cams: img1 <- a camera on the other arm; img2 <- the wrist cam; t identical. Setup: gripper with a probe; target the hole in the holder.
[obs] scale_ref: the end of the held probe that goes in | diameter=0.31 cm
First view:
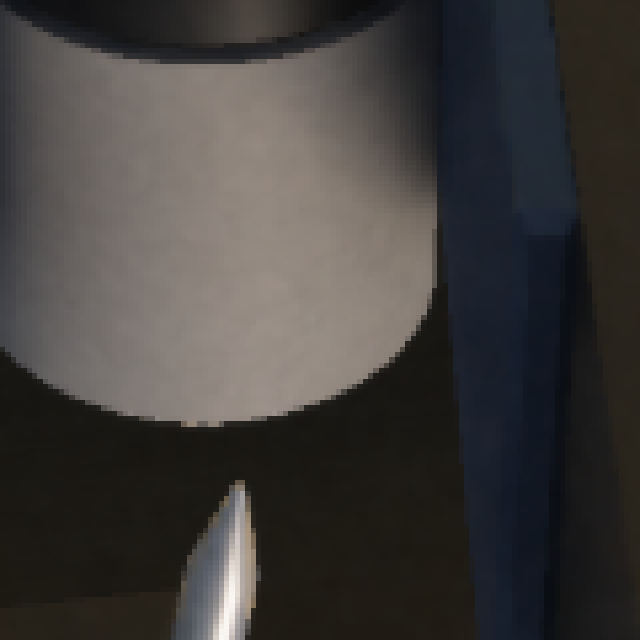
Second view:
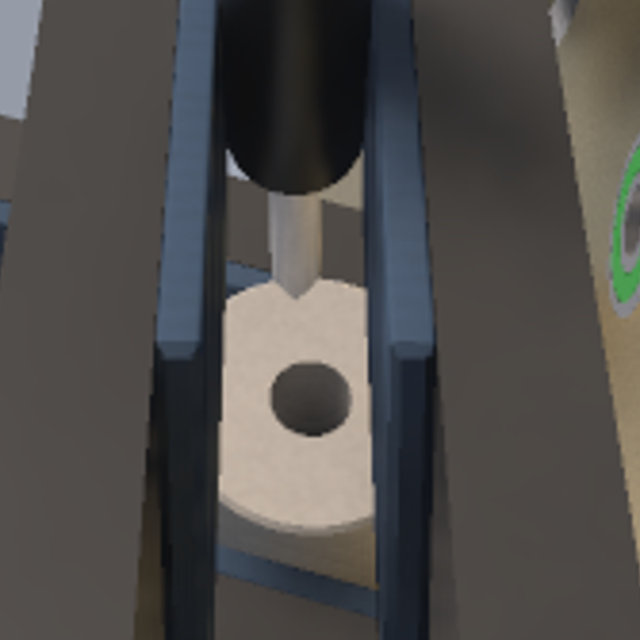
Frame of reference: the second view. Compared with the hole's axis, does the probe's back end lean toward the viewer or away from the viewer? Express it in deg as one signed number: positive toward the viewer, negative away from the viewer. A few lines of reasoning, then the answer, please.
If it were straight, the probe would be seen about 30° from end-on
It's seen about 22° from end-on
Its back end leans 30 - 22 = 8° toward the viewer, so its tip points away from the viewer
Final answer: 8
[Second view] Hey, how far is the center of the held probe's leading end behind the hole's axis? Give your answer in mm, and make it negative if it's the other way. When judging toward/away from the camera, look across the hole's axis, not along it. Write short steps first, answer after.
The second view: tip at (295, 297), hole at (310, 398)
The first view: tip at (240, 485), hole at (202, 267)
Let g be the gap along the axis, d the offset away from the second view's camera, and s the offset to the right in the second view
s ≈ -1.7 mm
In the second view it looks 6.4 mm out along the axis: 0.48 g + 0.88 d + 0.01 s = 6.4
In the first view it looks 8.9 mm out along the axis: 0.77 g + 0.09 d - 0.63 s = 8.9
Solving: g = 9.9 mm, d = 1.9 mm
Final answer: 1.9
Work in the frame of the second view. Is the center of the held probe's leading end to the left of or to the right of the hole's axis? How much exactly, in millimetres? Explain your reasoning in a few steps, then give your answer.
Tip at (295, 297), hole at (310, 398)
Gap along the axis ≈ 9.9 mm
Pushed straight in, it lands at (288, 371)
Its miss has a component of 24.7 px to the left
Scale that way ≈ 14.47 px/mm
Offset = 24.7 / 14.47 = 1.7 mm
Final answer: left, 1.7 mm
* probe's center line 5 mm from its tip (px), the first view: (221, 575)
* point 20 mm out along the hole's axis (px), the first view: (202, 630)
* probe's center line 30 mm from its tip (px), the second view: (295, 97)
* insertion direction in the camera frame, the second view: [-0.03, 0.70, 0.72]
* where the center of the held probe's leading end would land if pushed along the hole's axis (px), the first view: (241, 299)
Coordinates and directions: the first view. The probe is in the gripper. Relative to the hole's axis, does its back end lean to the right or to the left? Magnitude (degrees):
left, 9°
